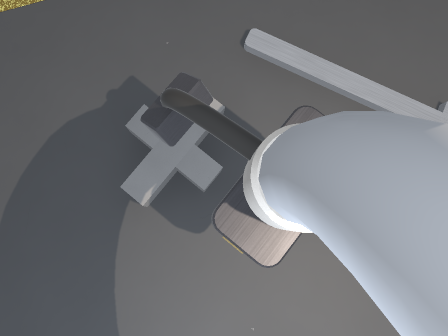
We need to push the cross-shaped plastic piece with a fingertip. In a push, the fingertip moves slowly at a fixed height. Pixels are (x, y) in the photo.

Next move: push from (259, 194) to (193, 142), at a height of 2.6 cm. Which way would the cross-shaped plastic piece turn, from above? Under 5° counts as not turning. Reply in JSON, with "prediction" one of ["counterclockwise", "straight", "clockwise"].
{"prediction": "counterclockwise"}

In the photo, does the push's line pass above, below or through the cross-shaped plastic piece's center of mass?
Above it

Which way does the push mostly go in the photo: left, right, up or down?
left
